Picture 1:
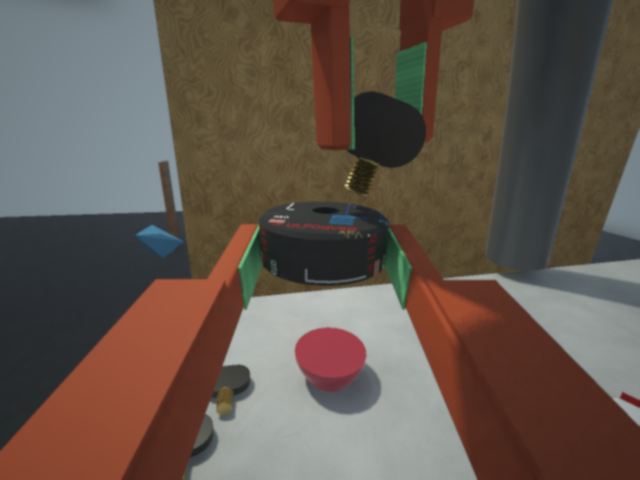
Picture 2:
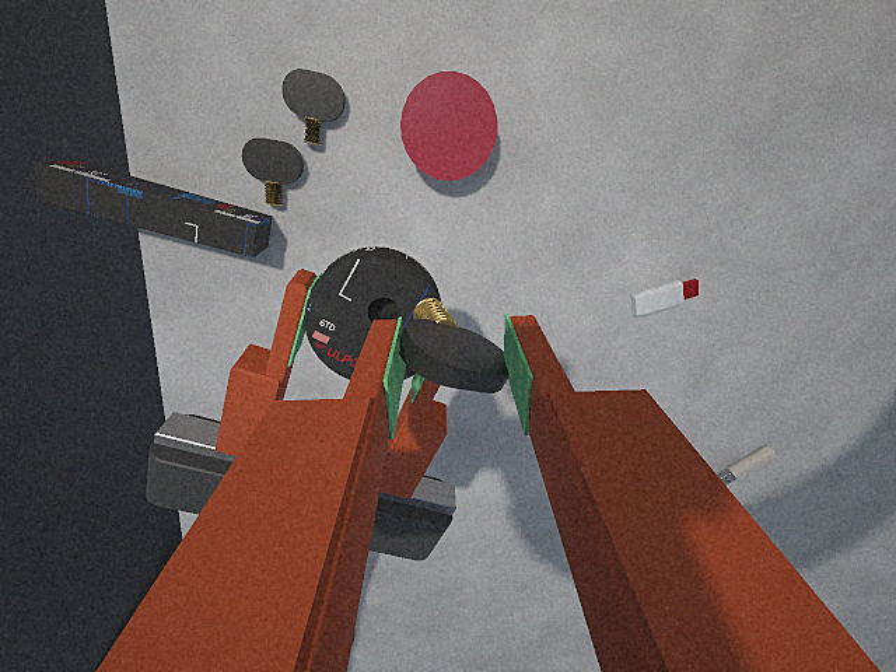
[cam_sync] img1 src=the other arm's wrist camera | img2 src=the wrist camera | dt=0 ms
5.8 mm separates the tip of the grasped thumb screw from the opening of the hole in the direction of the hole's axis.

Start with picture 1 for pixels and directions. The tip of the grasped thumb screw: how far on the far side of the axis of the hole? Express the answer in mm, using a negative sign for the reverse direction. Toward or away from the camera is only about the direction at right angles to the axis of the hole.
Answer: 9

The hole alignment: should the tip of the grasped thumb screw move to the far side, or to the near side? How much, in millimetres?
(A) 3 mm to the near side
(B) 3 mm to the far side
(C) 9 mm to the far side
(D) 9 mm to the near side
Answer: D

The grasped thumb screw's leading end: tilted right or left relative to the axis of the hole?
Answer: left

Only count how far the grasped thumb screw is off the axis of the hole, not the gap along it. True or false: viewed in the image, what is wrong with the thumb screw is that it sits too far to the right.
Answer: True

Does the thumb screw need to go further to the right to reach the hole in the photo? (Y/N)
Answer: N
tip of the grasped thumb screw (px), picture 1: [356, 191]
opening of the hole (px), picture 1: [325, 210]
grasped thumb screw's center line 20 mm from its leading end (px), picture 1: [376, 140]
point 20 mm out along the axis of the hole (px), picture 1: [327, 154]
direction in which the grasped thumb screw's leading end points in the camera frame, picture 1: [-0.33, 0.87, 0.35]
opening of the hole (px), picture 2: [383, 312]
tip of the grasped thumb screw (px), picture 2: [428, 311]
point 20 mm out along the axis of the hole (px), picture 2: [380, 340]
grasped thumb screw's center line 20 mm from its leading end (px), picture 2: [451, 347]
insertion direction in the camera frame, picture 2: [-0.09, -0.43, 0.90]
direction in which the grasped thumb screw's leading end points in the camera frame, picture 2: [-0.36, -0.54, 0.76]
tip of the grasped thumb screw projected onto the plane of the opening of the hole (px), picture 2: [427, 304]
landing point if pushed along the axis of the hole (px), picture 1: [355, 206]

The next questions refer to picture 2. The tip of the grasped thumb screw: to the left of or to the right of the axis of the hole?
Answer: right
